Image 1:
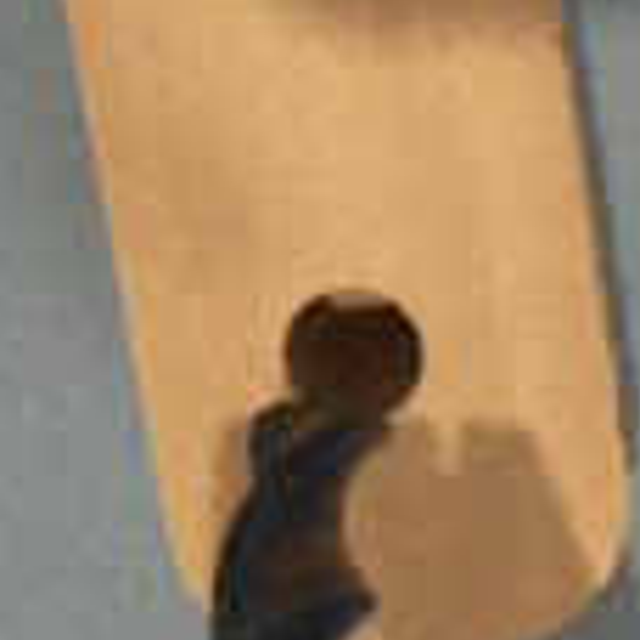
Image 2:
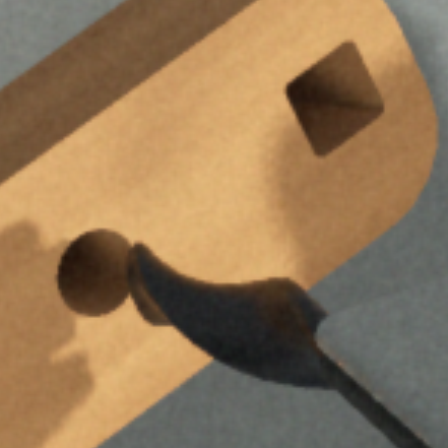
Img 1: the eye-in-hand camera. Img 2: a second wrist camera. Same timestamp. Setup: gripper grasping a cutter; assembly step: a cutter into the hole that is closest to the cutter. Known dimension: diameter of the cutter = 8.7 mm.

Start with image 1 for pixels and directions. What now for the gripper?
Shift the cutter 1.1 mm right and 0.9 mm toward the camera. Then push it straight in.
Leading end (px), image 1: [321, 428]
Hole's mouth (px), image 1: [352, 355]
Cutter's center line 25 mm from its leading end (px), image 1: [289, 627]
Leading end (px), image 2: [147, 284]
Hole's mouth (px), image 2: [97, 273]
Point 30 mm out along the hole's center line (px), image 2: [306, 342]
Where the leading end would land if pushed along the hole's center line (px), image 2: [87, 265]
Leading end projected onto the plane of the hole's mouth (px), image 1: [333, 365]
